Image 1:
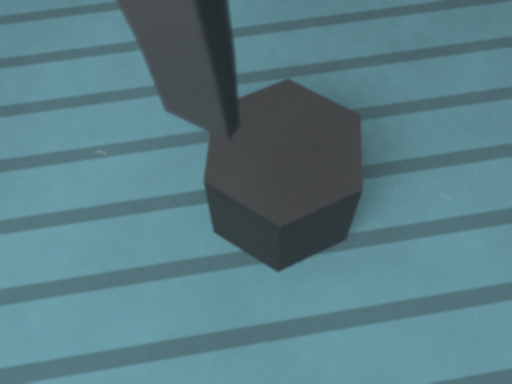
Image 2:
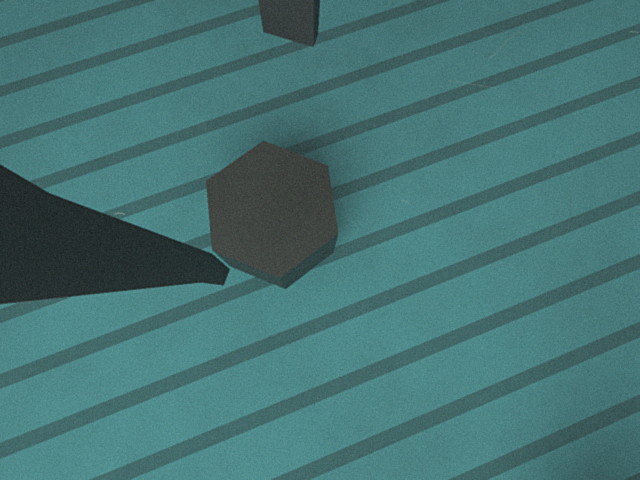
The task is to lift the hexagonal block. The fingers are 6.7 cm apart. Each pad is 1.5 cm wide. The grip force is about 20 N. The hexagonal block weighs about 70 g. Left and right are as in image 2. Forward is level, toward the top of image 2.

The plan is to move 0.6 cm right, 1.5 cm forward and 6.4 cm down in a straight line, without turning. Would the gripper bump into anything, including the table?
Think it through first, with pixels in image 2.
Path of the gripper's tip: (247, 142) to (285, 176)
Height above the table: 9.3 cm to 3.0 cm
After 5.8 cm, a finger hits the hexagonal block at (231, 256).
Answer: Yes.
